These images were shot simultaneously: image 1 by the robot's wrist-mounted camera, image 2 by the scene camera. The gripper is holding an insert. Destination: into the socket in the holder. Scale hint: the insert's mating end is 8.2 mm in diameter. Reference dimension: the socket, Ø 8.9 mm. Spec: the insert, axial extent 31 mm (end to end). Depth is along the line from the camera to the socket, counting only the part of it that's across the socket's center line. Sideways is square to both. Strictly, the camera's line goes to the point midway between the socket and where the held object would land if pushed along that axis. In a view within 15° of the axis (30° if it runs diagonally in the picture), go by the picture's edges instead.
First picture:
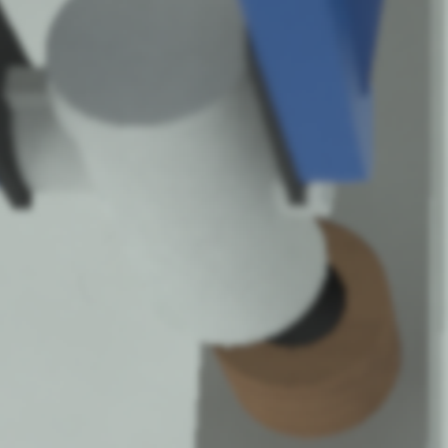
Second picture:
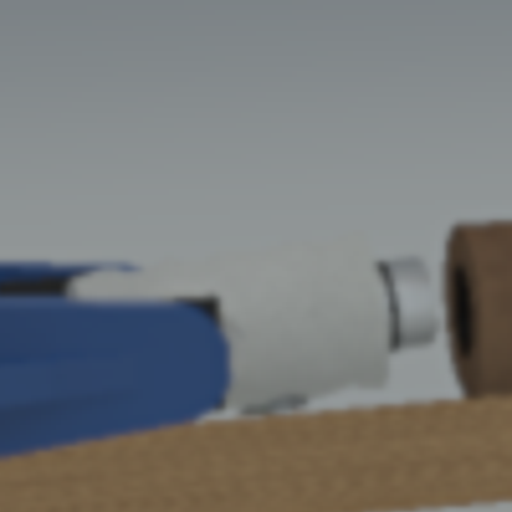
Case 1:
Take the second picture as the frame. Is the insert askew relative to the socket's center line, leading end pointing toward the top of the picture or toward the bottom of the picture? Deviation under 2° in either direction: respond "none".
up
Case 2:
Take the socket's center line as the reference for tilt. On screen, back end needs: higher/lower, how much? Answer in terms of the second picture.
Higher, 4°
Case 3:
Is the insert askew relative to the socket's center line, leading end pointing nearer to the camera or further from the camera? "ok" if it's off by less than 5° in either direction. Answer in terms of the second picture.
ok
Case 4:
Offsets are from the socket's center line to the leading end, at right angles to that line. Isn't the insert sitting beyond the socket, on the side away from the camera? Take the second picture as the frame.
No
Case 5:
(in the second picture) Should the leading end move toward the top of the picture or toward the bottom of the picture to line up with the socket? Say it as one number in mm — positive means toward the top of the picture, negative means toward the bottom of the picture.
-1.2
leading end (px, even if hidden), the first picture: (247, 298)
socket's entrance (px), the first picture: (295, 300)
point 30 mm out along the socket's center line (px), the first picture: (227, 97)
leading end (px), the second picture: (425, 300)
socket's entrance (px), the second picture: (462, 311)
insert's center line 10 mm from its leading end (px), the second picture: (317, 317)
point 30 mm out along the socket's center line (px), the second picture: (135, 336)
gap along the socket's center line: 4.1 mm
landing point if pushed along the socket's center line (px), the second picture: (469, 297)
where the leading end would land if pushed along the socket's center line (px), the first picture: (256, 319)
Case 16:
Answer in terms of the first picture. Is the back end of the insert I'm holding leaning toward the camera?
No.
